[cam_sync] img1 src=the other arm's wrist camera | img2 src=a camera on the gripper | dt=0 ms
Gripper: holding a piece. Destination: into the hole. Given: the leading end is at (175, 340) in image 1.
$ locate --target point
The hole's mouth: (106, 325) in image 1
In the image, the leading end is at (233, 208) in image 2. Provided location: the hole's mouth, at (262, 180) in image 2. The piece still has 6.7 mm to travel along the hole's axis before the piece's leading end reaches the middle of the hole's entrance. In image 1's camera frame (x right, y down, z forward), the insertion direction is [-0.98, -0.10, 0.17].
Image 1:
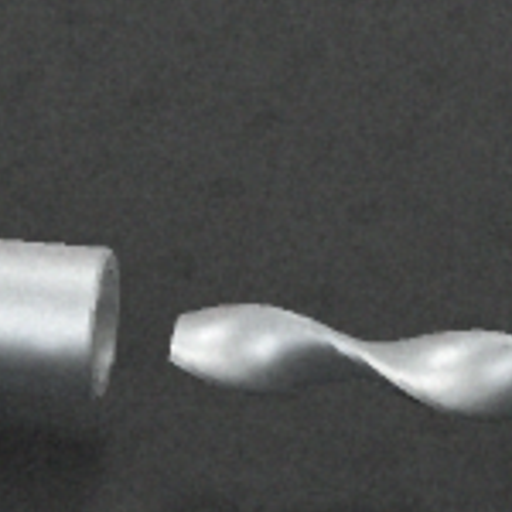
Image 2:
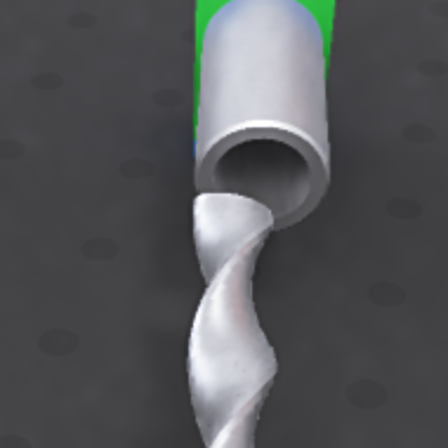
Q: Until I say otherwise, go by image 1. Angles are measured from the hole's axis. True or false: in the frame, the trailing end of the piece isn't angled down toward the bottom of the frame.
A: False
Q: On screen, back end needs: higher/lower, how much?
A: Higher, 2°
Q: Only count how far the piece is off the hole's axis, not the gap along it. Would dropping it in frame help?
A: No
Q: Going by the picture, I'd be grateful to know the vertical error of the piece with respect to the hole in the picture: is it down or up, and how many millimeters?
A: Down, 0.7 mm
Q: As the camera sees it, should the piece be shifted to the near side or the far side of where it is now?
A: the far side
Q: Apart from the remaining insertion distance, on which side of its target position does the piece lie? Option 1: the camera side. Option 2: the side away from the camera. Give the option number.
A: 1
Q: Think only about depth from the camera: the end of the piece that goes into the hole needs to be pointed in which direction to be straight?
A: Away from the camera
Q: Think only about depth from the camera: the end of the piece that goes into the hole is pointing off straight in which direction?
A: Toward the camera
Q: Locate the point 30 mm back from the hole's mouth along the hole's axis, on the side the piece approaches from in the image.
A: (447, 355)
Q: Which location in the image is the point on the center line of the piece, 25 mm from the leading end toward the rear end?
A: (467, 374)
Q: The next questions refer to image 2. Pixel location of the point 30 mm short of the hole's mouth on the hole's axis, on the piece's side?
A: (260, 386)
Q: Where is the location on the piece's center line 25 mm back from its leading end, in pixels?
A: (232, 398)
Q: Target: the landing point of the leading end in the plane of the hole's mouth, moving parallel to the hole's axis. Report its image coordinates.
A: (234, 168)
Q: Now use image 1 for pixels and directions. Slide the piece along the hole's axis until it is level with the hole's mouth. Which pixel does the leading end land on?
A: (99, 333)
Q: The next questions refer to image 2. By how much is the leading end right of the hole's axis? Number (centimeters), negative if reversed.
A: -0.27
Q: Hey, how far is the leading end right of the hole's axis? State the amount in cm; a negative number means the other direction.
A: -0.27
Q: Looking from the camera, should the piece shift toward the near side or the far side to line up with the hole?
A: Far side
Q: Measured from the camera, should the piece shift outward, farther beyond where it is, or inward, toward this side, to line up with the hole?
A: Outward
